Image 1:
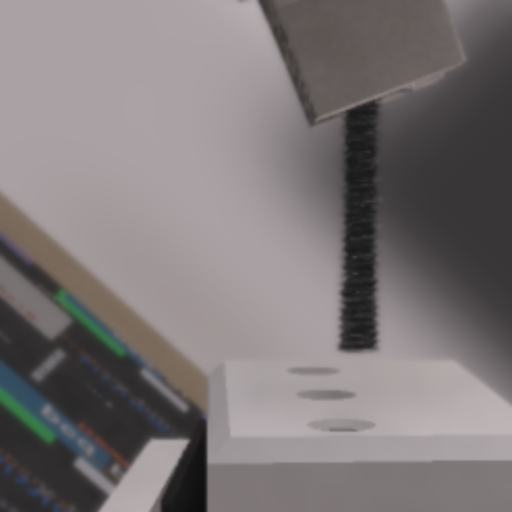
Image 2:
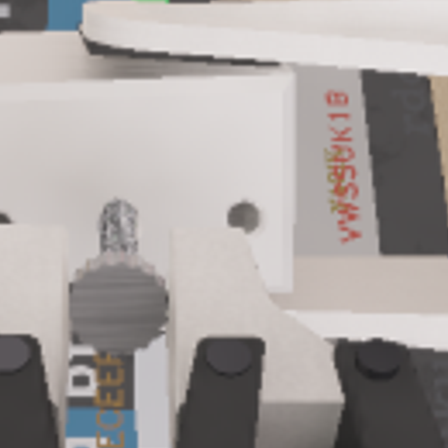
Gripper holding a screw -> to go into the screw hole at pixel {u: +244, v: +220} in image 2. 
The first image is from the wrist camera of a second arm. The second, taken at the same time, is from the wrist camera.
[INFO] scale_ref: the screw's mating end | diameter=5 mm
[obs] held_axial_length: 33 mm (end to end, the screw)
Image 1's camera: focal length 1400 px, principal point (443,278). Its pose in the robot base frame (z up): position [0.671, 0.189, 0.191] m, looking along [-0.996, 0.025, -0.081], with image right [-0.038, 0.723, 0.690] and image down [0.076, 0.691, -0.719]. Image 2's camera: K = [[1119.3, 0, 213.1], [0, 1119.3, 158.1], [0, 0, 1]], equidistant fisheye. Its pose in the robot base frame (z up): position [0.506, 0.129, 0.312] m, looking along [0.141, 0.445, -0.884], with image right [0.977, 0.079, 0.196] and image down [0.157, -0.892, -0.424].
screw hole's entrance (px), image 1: (341,424)
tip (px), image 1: (358,350)
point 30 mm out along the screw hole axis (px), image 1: (346,119)
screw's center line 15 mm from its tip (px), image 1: (360,216)
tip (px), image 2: (118,214)
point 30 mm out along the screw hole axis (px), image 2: (272,303)
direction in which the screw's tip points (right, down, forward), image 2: [-0.07, -0.29, 0.95]
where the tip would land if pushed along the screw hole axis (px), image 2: (118,202)
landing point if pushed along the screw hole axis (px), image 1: (357,394)
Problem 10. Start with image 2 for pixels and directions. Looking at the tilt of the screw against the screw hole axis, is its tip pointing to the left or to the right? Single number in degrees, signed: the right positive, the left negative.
1
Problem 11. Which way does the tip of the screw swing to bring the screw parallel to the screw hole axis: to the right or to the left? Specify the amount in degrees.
1° left
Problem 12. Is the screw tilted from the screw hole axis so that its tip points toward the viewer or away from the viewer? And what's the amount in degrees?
0°
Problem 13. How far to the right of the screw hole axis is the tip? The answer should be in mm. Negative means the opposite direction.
-18
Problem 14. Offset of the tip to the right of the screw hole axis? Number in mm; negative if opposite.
-18
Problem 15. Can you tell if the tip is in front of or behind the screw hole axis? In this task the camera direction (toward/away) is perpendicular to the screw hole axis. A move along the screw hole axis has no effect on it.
in front
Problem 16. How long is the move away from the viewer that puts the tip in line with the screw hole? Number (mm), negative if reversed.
6
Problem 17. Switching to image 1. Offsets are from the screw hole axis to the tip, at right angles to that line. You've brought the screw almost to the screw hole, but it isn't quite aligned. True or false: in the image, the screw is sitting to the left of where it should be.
False
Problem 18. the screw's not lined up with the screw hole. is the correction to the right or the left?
to the left
